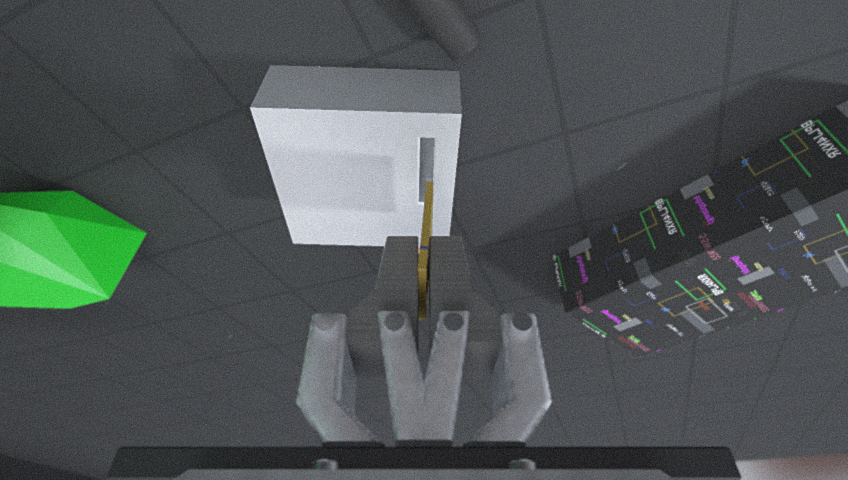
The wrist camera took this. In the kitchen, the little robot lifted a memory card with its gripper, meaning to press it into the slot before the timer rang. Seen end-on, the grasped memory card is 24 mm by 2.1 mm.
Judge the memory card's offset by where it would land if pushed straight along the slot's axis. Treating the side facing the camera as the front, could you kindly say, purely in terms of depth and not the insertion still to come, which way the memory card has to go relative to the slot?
Toward the front

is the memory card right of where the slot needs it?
yes

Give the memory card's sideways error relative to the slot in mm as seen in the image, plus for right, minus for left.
+1 mm

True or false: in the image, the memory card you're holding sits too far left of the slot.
False

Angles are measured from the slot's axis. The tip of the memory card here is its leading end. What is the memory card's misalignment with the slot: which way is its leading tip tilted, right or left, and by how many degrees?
Right, 3 degrees

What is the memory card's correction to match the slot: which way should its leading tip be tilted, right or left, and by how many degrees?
Left, 3 degrees
